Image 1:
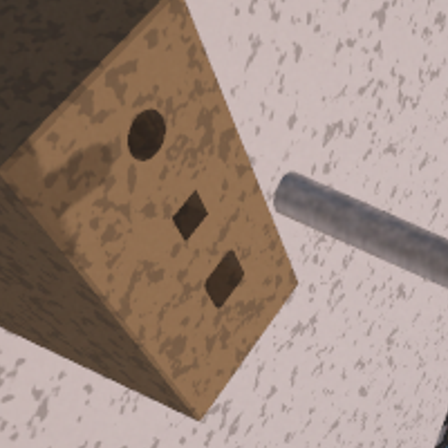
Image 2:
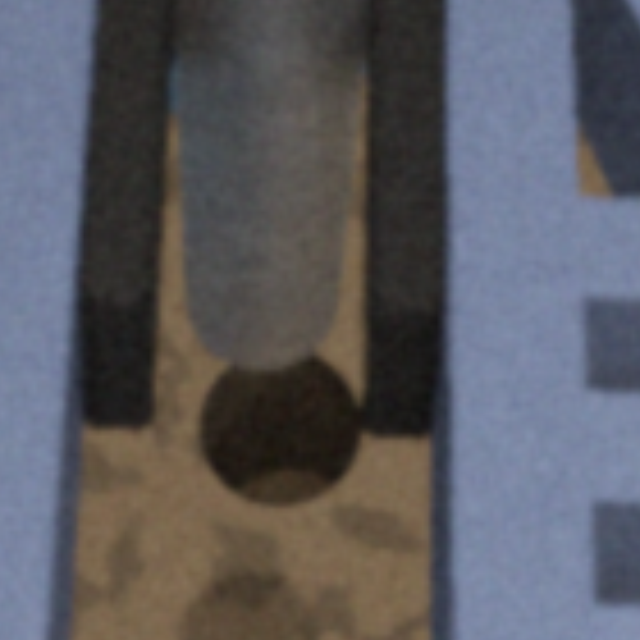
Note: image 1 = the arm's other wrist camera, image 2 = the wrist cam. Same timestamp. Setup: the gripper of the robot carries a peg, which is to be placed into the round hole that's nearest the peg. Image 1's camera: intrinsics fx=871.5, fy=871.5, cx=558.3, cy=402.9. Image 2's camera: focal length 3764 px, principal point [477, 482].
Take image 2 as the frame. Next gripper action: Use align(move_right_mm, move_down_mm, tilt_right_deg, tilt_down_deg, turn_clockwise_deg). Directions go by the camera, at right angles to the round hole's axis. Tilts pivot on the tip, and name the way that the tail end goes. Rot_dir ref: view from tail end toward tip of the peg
align(0.3, 0.1, -2, 1, 0)
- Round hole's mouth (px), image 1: [147, 135]
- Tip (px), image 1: [286, 192]
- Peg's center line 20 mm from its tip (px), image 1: [423, 253]
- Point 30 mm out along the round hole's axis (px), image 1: [342, 218]
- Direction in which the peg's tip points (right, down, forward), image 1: [-0.90, -0.41, 0.10]
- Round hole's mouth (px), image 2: [280, 426]
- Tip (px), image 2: [262, 296]
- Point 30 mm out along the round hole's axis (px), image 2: [265, 239]
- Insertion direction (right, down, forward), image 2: [-0.03, 0.21, 0.98]
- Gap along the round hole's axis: 21.6 mm
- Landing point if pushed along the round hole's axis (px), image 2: [273, 424]
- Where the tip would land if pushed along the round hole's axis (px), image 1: [147, 132]
